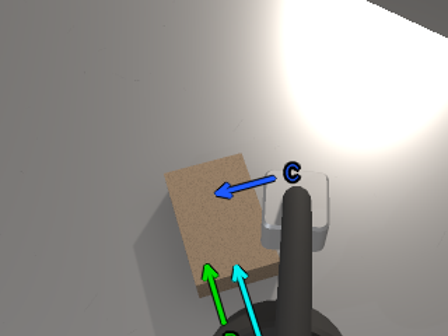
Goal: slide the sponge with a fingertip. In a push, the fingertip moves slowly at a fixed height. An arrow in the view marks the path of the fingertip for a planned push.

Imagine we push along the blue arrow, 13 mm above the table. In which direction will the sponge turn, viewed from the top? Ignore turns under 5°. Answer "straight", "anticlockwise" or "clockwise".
anticlockwise
